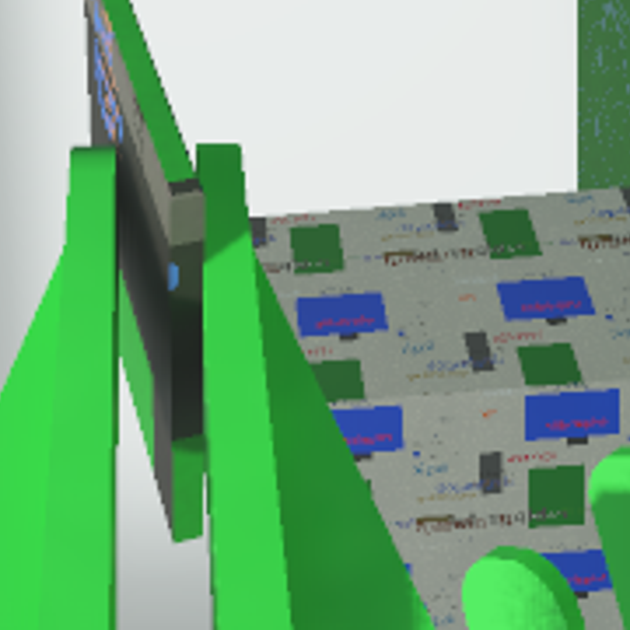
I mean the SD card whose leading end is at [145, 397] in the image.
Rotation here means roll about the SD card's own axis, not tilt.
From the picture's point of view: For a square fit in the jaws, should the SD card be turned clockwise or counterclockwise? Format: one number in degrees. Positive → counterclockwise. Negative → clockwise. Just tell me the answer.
-13

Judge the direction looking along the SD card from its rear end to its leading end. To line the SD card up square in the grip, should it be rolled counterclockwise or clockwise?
clockwise

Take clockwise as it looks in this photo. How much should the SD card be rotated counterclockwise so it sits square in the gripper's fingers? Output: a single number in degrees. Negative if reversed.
-13

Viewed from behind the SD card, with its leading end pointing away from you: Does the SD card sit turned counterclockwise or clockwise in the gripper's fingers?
counterclockwise
